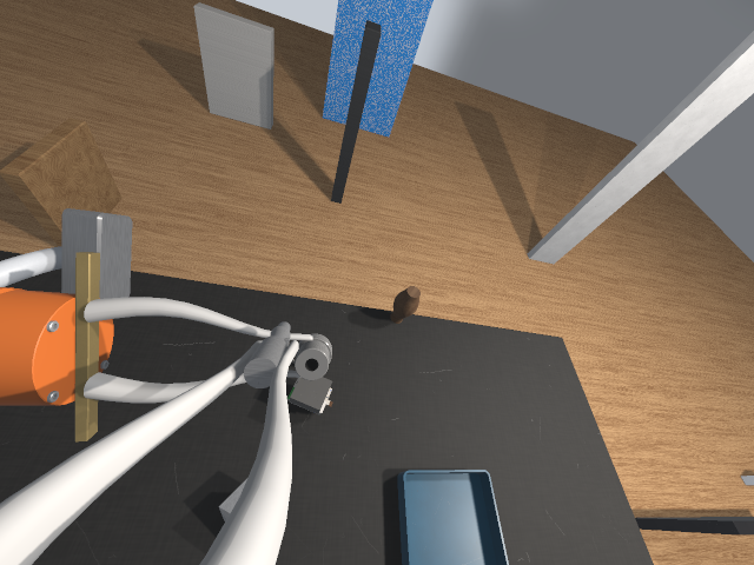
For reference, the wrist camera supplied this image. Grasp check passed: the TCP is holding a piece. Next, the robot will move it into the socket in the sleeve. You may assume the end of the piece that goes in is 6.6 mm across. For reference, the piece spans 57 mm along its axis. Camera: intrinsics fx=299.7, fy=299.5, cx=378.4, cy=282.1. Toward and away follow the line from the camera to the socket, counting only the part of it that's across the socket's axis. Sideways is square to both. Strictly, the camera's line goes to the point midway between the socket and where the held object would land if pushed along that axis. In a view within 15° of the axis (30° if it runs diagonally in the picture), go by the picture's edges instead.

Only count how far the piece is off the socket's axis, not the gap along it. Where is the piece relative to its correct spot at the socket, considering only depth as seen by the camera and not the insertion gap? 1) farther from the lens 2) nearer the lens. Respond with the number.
2
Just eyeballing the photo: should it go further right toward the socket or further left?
It should go further right.
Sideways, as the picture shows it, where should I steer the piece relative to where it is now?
Further right
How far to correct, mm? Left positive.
-21 mm
